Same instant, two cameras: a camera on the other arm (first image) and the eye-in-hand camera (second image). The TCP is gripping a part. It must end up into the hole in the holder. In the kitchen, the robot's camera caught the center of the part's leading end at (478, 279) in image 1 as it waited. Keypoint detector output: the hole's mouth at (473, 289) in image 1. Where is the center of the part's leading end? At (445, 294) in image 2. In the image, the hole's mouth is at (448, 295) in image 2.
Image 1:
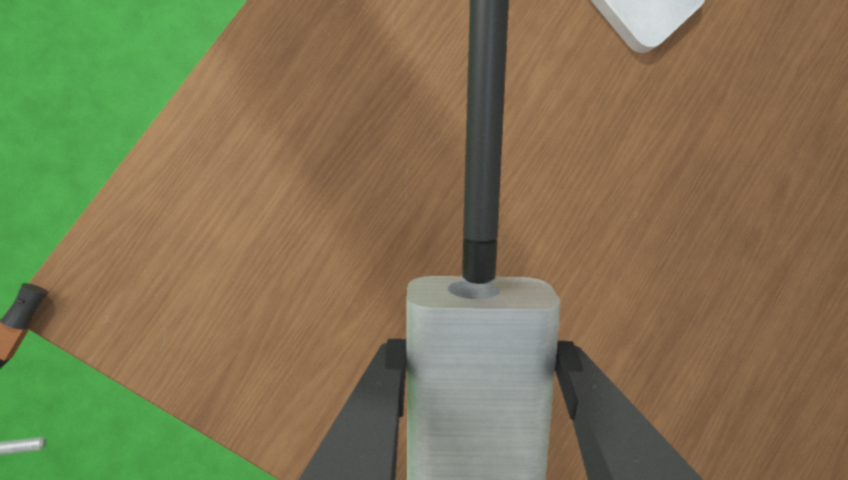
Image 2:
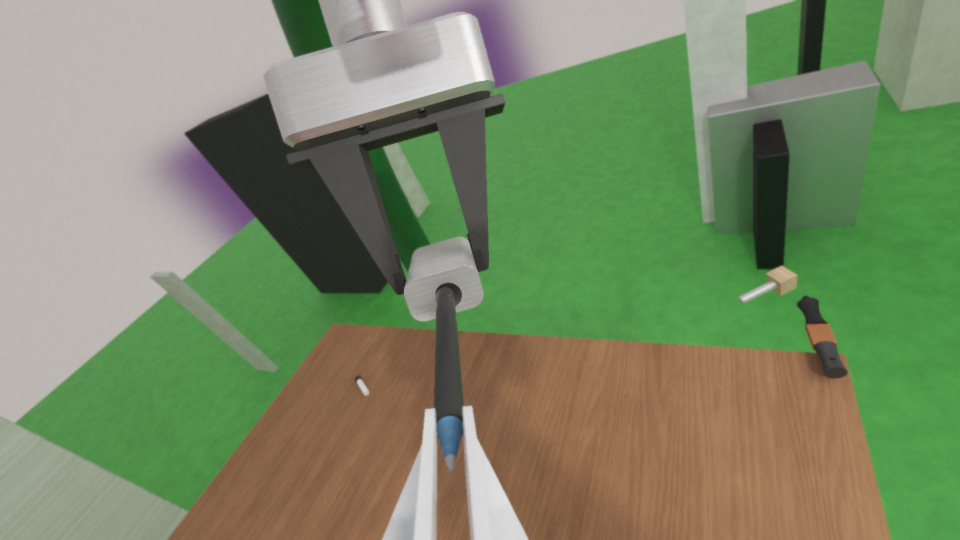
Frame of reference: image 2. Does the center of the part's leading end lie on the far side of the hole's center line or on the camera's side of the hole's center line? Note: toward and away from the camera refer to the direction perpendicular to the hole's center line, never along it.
Camera's side

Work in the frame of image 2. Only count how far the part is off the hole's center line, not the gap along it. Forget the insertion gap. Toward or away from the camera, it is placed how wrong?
Too much toward the camera

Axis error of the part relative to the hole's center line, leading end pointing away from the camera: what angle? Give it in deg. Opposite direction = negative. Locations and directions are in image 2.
0
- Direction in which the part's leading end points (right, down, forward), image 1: [-0.01, 0.96, 0.26]
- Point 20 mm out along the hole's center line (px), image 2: (449, 309)
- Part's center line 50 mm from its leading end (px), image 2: (446, 335)
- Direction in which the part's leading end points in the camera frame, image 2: [-0.09, -0.28, 0.95]
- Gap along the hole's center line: 4.0 mm
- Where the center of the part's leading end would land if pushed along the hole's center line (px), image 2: (445, 292)
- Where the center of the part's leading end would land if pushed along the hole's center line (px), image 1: (478, 292)
